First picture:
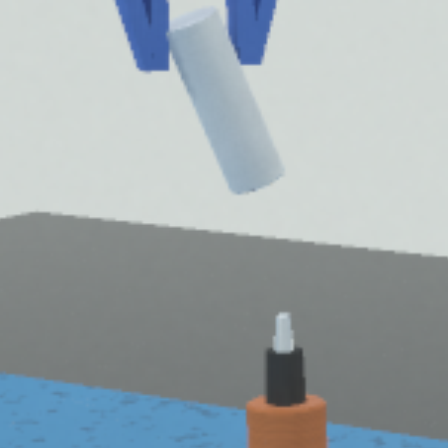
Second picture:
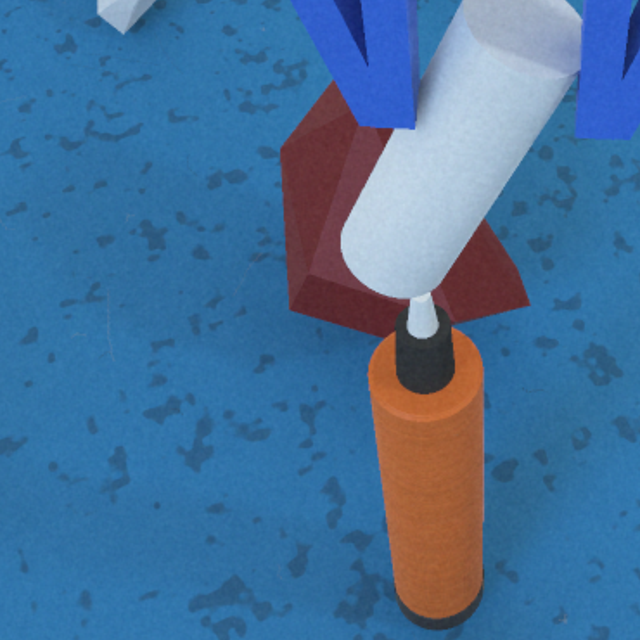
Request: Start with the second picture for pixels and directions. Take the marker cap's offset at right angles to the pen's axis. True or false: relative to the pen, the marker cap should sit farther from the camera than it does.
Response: True

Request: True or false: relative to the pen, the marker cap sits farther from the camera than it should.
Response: False

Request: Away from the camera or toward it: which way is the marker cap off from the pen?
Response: toward

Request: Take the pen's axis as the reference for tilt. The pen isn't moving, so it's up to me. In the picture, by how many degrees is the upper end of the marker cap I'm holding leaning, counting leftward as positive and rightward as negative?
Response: -21°

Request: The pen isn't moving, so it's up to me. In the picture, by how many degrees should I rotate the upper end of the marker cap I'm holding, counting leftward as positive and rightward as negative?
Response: 21°

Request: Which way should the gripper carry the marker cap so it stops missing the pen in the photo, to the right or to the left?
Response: It should carry it to the right.

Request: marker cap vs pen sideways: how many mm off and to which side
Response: 2.6 mm, left

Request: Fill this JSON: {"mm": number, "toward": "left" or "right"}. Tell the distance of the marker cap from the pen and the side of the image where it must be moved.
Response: {"mm": 2.6, "toward": "right"}

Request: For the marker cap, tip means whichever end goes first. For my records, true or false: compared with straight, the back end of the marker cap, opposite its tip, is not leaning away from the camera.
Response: True

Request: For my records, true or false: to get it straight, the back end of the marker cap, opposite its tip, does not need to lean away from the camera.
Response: False
